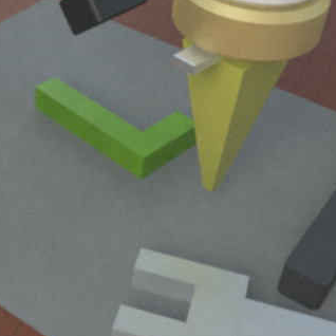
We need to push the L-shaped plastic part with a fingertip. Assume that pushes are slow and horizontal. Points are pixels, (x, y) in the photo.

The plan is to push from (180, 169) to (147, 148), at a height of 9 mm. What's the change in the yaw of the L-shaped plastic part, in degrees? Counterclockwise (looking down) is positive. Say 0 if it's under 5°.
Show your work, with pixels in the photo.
In the photo, it goes mostly left.
The center of mass is at (114, 128).
The push's line passes through the center of mass.
Pushing left, through the center of mass, slides it with almost no turn.
Answer: 0
